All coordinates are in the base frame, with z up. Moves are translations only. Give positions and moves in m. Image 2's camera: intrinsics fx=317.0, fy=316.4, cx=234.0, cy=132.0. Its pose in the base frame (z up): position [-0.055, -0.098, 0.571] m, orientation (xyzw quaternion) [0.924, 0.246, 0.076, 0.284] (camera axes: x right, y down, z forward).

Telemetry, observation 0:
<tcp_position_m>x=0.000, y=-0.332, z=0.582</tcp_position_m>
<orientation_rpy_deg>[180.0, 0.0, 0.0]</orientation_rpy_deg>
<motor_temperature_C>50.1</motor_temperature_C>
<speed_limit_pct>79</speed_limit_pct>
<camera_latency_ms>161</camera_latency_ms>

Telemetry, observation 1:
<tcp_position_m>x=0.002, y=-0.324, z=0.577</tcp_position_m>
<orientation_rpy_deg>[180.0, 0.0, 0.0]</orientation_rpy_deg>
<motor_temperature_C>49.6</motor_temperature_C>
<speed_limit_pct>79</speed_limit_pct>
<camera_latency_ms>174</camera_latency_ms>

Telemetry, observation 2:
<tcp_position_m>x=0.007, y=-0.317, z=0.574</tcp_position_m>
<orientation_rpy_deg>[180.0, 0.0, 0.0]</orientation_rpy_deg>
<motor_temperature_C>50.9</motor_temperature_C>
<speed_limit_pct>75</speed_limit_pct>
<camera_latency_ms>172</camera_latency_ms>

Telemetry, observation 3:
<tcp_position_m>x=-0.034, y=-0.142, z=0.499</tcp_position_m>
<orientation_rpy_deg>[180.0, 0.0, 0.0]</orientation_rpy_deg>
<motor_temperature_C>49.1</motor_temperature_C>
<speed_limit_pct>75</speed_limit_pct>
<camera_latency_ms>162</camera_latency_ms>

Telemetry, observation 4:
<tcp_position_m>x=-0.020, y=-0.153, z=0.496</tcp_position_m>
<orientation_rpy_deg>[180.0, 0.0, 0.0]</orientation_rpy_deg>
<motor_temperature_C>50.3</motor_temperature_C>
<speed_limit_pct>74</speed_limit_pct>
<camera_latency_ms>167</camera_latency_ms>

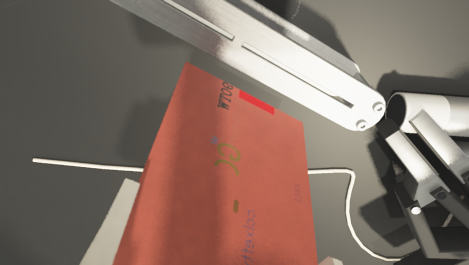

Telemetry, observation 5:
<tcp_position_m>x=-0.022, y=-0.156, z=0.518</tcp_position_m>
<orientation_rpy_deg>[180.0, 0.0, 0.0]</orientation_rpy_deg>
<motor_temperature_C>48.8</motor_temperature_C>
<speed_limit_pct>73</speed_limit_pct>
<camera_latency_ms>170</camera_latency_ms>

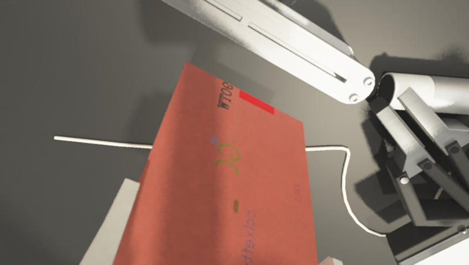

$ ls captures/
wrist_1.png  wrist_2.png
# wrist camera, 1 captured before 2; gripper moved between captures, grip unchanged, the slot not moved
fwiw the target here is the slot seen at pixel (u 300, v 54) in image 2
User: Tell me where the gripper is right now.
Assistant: x=-0.022, y=-0.156, z=0.518

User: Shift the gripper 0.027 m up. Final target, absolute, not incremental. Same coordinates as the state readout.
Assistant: x=-0.022, y=-0.156, z=0.545

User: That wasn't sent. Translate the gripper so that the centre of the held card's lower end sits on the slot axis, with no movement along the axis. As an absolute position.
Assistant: x=-0.003, y=-0.138, z=0.518

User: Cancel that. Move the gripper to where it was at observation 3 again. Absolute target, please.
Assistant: x=-0.034, y=-0.142, z=0.499
